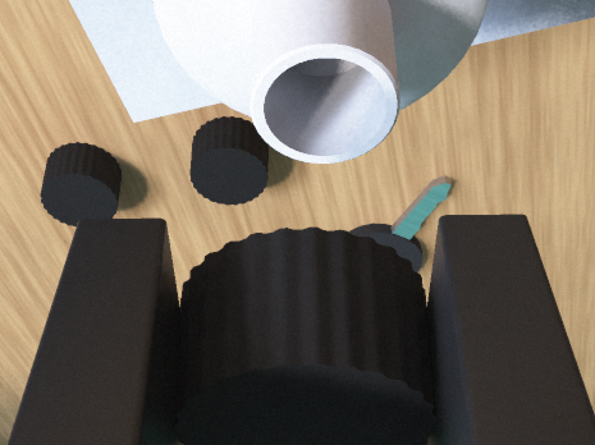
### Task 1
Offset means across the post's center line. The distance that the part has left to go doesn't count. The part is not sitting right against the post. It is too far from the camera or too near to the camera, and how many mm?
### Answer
Too near to the camera, by 4 mm.

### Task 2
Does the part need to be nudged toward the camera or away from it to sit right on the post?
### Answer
Away from it

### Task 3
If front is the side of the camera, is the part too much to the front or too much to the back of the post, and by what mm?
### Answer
Too much to the front, 4 mm.

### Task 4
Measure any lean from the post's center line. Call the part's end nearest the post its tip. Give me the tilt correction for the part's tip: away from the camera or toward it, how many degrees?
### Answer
Away from the camera, 5°

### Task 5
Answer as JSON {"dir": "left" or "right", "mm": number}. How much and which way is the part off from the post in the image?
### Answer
{"dir": "left", "mm": 3}

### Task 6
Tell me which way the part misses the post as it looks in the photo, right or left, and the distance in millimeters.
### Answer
Left, 3 millimeters
